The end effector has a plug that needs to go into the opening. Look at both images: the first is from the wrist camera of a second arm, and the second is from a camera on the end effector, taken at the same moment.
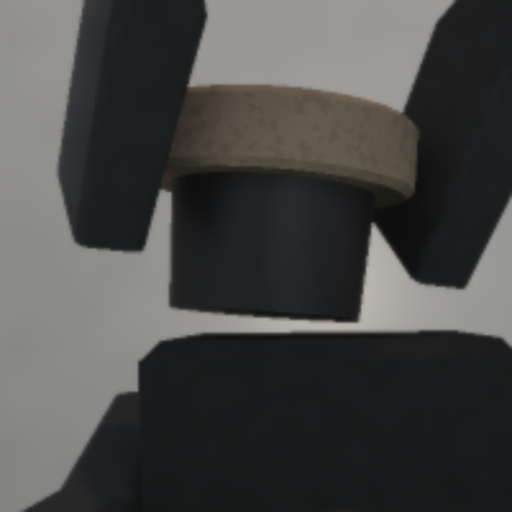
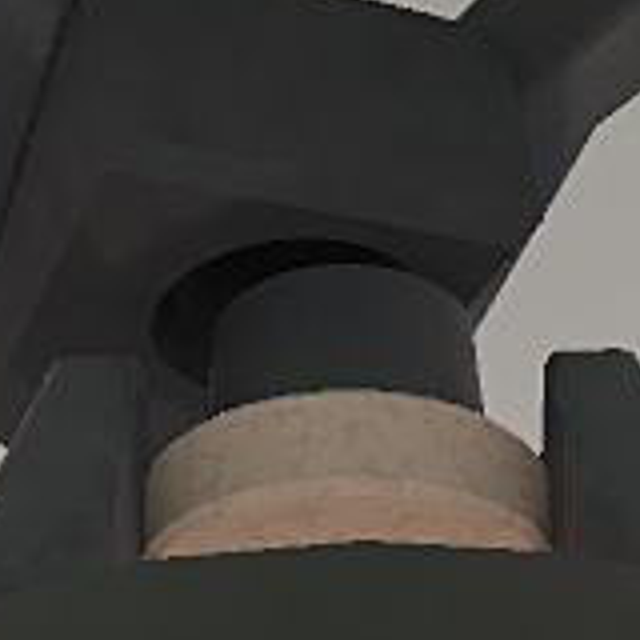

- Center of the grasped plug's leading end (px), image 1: (264, 314)
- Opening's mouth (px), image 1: (298, 336)
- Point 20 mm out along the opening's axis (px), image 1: (295, 183)
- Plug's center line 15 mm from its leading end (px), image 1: (273, 198)
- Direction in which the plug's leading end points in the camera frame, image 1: [-0.08, 1.00, 0.02]
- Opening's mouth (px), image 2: (289, 322)
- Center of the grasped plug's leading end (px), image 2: (343, 340)
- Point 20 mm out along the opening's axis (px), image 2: (311, 506)
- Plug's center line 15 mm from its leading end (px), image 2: (346, 479)
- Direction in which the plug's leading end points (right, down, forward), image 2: [0.00, -0.85, 0.53]
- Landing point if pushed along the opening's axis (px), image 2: (340, 315)
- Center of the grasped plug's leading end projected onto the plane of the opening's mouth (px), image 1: (264, 336)
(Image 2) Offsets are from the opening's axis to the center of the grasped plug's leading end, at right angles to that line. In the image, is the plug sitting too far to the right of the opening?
Yes
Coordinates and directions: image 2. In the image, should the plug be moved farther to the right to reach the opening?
No
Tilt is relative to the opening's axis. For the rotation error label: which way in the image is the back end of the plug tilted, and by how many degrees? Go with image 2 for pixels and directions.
Left, 6°
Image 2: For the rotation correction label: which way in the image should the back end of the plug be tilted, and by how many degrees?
Right, 6°
